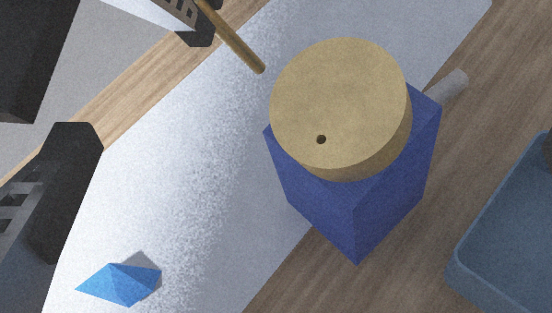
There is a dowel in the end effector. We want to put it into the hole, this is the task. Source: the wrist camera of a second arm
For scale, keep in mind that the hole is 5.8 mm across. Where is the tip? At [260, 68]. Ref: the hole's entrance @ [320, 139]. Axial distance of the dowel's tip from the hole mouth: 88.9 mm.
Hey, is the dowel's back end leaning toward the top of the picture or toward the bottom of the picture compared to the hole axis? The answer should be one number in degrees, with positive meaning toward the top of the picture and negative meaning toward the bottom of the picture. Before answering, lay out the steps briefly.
Tip at [260, 68]
30 mm back along its center line: [224, 32]
If it were straight, that would be at [225, 29]
The difference has a component of 3.3 px toward the bottom of the picture
At about 2.48 px/mm, that's 3.3 / 2.48 = 1.3 mm
Its back end leans asin(1.3 / 30) = 2° that way, so its tip points toward the top of the picture
Answer: -2
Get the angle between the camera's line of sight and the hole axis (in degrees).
26
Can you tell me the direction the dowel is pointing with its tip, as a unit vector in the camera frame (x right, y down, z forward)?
[0.28, 0.25, 0.93]
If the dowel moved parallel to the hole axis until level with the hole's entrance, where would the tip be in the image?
[322, 139]
